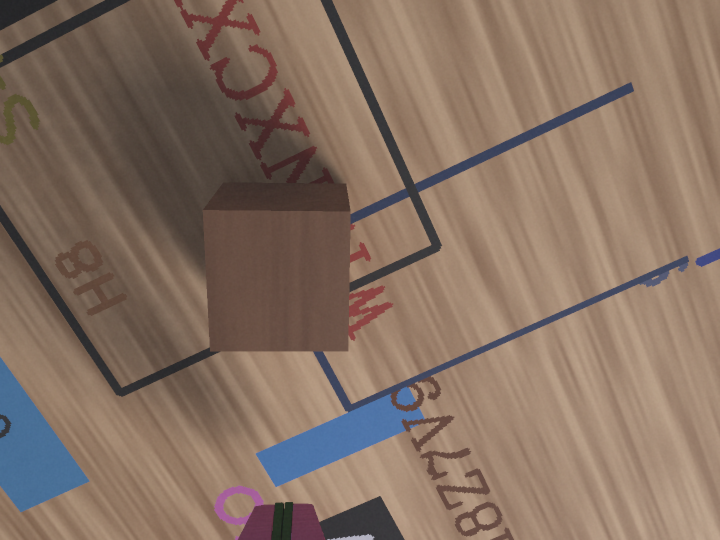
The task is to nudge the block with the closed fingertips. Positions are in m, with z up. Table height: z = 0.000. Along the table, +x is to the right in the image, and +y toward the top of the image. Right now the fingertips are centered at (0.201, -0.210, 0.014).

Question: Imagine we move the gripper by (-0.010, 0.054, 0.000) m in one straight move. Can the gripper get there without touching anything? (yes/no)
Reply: no

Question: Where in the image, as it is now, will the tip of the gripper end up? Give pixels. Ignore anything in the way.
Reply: (220, 270)

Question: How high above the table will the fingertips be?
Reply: 0.014 m

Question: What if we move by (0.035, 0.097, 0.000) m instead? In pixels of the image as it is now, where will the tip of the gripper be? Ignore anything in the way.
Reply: (480, 13)

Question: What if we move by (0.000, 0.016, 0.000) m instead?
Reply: (282, 449)
